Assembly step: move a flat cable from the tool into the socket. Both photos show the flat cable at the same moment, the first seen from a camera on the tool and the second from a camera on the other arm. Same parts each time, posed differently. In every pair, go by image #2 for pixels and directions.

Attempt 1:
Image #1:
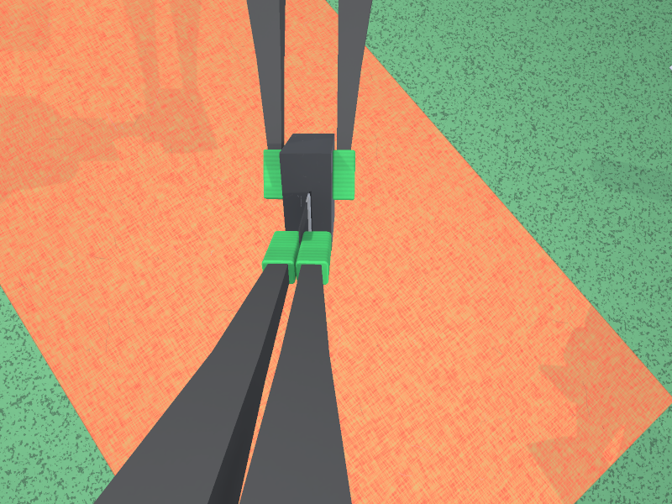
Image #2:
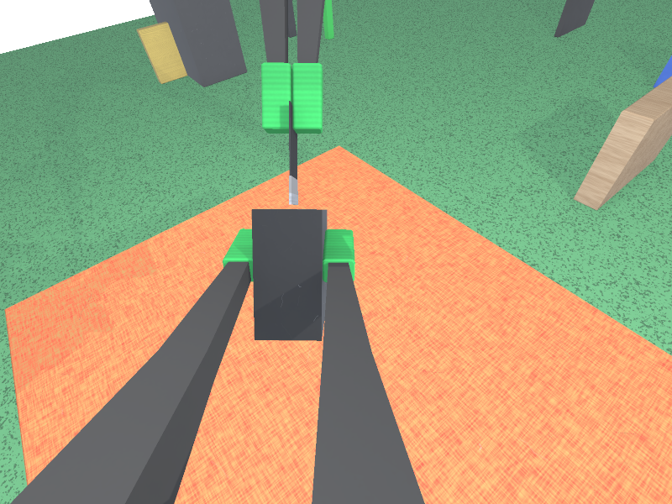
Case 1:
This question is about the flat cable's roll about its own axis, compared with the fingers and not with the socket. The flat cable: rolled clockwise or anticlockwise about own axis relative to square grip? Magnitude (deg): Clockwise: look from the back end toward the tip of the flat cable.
0°
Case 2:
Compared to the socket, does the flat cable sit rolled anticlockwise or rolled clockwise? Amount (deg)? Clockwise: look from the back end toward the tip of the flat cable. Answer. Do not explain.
0°
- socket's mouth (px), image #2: (293,209)

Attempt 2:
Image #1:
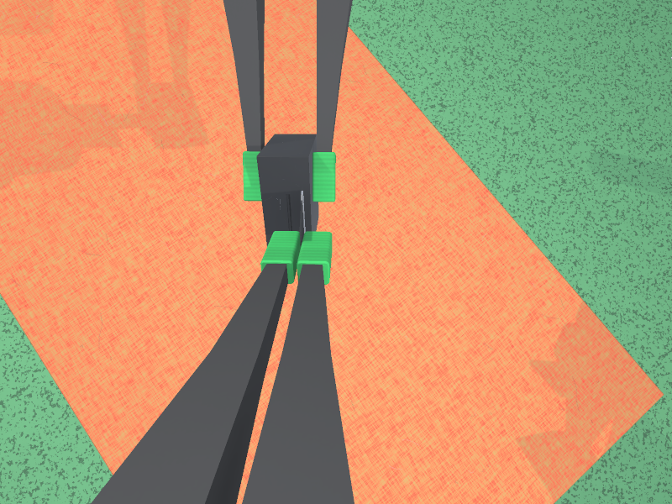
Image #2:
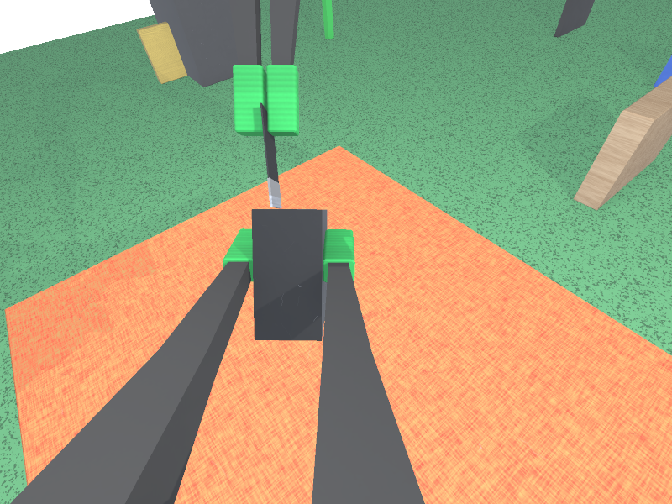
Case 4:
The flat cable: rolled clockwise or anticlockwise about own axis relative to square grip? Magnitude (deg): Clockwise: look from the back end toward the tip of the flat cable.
0°
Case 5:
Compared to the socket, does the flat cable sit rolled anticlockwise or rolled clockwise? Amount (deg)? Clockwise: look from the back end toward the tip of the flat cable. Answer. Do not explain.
0°
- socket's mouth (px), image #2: (293,209)

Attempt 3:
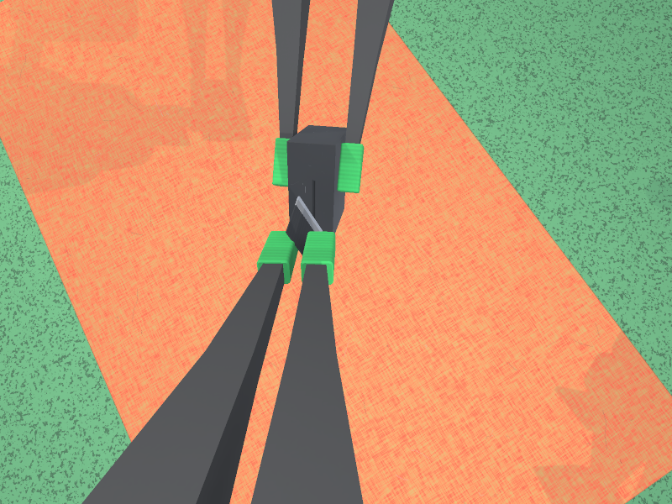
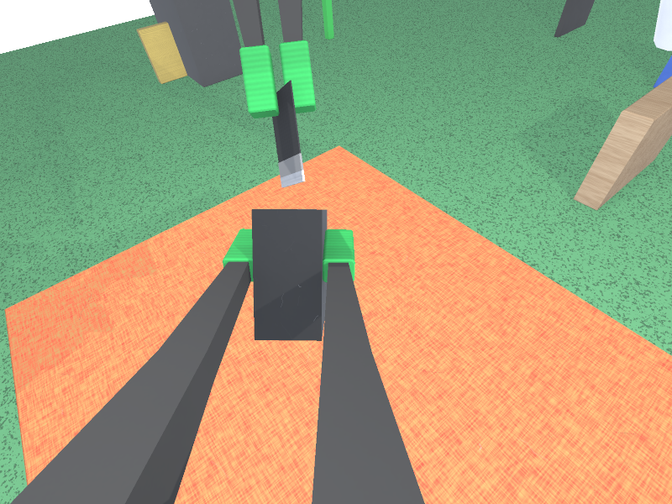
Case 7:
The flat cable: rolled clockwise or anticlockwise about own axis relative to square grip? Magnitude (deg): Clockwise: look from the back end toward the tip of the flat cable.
anticlockwise, 31°
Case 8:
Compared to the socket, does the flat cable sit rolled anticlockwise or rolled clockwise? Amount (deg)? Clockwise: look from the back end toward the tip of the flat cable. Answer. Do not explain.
anticlockwise, 33°
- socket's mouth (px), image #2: (293,209)

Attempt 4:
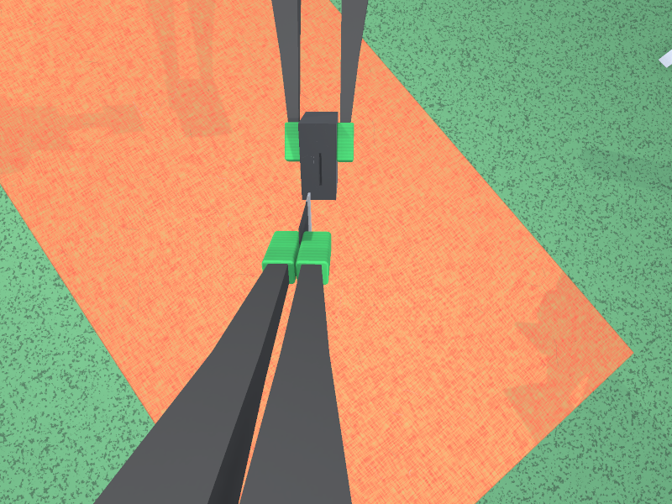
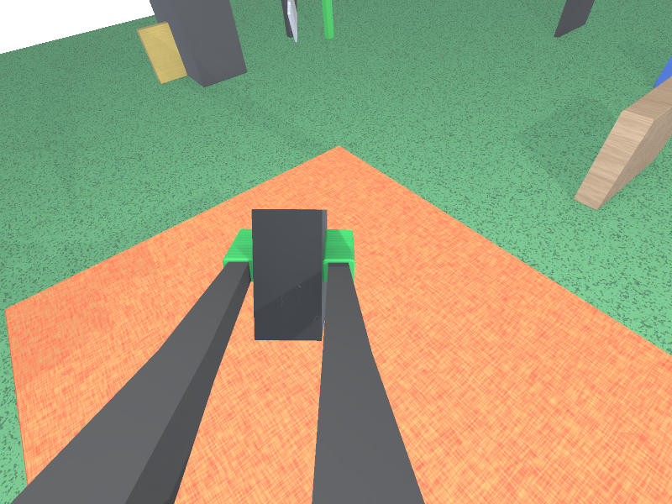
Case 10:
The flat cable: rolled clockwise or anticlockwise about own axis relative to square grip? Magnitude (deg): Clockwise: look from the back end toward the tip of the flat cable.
0°
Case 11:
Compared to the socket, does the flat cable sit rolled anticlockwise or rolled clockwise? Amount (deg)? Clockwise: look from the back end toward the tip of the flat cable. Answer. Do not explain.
0°
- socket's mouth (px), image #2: (293,209)
